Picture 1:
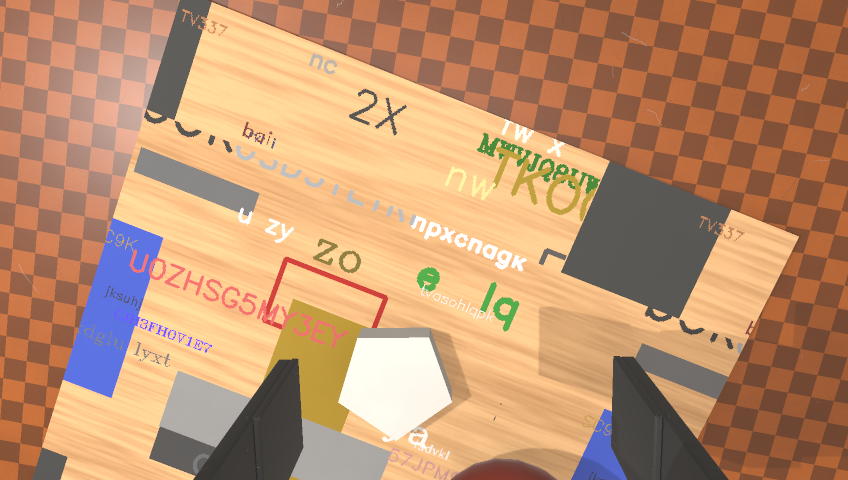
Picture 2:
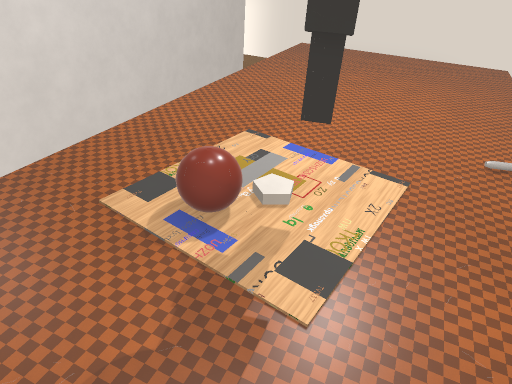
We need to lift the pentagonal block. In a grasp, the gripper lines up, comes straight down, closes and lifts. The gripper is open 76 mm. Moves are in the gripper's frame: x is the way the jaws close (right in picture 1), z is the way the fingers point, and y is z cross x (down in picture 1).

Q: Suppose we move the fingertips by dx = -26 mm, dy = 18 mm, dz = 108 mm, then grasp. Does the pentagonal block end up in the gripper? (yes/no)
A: yes

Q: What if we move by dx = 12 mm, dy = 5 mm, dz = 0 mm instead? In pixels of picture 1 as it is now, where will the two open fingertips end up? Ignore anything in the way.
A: (351, 423) and (662, 422)
